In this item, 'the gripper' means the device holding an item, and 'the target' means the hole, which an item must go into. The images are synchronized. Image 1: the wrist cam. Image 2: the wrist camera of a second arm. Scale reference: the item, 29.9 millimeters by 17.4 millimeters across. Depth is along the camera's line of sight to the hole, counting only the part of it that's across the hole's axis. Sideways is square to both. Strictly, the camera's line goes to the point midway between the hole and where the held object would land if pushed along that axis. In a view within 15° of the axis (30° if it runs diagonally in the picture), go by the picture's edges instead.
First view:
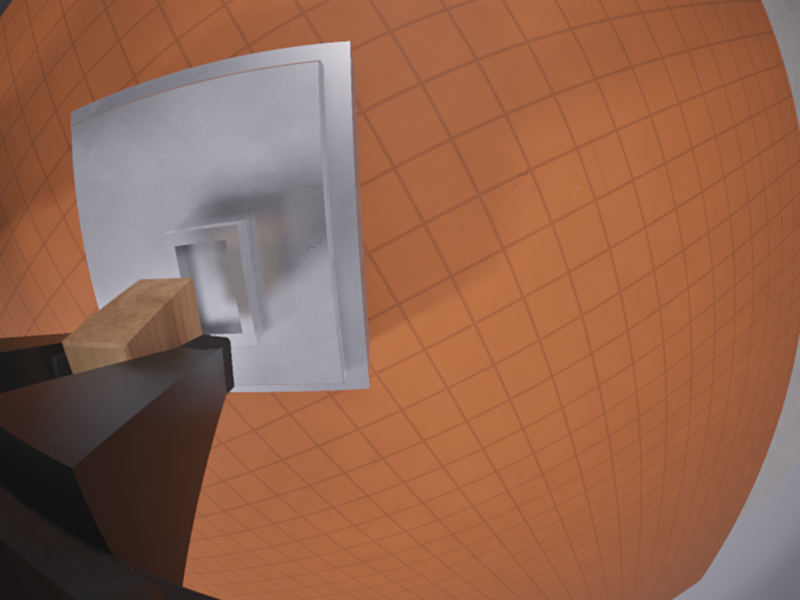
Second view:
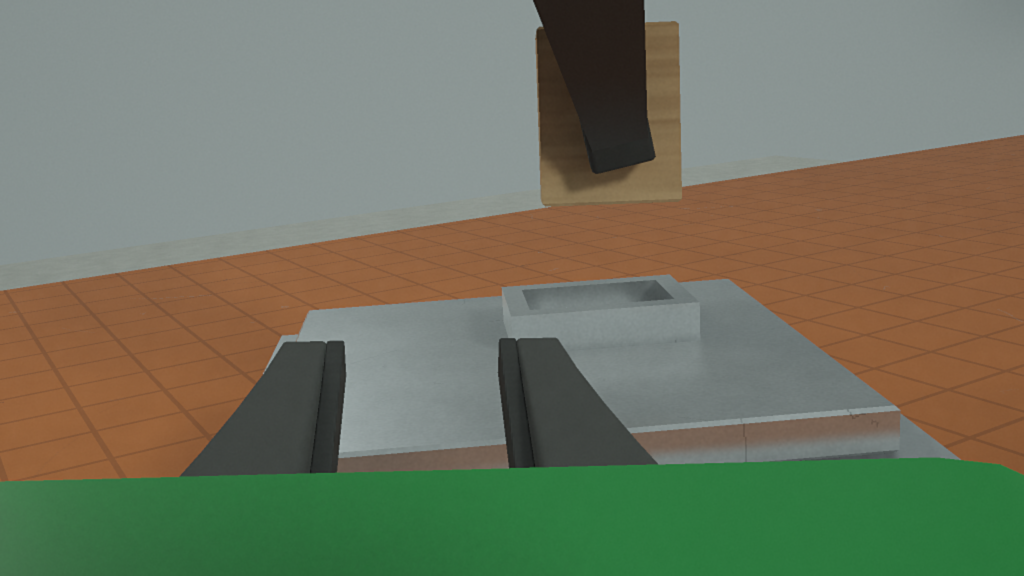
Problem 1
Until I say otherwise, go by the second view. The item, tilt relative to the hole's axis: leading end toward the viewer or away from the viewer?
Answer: toward
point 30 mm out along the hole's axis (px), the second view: [590, 163]
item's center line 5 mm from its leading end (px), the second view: [608, 179]
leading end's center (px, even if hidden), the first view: [175, 327]

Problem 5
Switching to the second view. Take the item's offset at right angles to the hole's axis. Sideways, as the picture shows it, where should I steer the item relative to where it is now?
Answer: Further left

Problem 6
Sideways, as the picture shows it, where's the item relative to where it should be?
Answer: Too far right
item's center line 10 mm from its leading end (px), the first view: [162, 344]

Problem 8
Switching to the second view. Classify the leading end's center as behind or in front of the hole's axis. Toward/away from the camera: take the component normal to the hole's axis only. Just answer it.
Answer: in front

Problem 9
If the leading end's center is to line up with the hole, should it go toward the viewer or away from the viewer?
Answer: away
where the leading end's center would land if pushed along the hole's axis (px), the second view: [612, 295]
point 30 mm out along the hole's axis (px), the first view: [163, 329]
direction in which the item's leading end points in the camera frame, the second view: [0.04, 0.99, 0.13]
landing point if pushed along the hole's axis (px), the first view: [204, 300]
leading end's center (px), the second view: [608, 202]
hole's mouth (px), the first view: [207, 290]

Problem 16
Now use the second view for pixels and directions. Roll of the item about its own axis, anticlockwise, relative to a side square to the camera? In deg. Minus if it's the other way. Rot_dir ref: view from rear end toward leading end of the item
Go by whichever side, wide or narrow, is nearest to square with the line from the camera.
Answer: 5
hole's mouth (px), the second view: [595, 294]

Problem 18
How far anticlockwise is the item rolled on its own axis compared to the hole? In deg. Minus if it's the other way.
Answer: -5

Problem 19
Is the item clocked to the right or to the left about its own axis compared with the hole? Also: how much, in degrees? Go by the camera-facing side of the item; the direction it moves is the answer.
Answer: left, 5°
